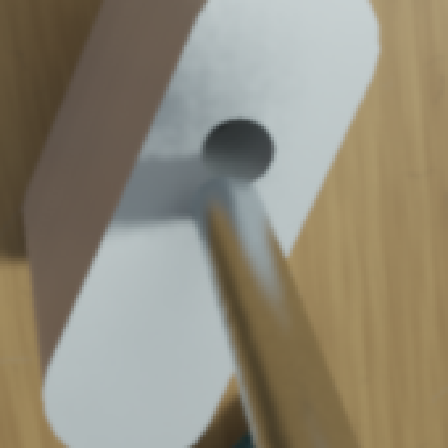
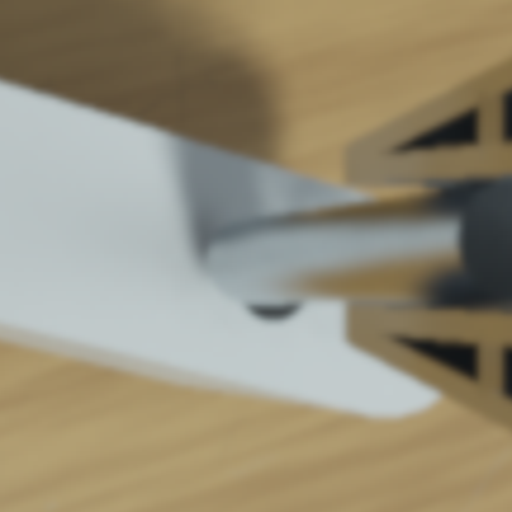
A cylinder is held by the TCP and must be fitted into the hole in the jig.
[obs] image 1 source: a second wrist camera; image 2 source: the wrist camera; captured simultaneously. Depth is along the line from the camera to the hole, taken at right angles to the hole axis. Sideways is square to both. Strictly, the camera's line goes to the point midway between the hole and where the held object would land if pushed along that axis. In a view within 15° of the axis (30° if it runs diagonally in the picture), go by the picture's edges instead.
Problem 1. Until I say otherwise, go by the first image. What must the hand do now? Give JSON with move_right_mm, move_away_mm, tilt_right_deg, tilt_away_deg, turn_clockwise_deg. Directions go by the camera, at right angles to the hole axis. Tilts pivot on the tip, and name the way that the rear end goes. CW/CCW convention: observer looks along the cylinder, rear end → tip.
{"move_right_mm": 4.3, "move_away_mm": -3.1, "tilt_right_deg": 6, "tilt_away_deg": -6, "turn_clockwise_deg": 0}
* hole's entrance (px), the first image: [238, 152]
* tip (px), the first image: [226, 205]
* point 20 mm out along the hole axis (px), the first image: [296, 246]
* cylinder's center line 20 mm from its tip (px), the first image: [271, 341]
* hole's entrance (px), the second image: [274, 278]
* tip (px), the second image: [248, 261]
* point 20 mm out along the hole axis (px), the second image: [385, 281]
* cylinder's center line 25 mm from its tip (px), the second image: [350, 253]
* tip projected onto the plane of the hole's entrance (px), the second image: [229, 261]
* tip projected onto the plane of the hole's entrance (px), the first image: [217, 189]
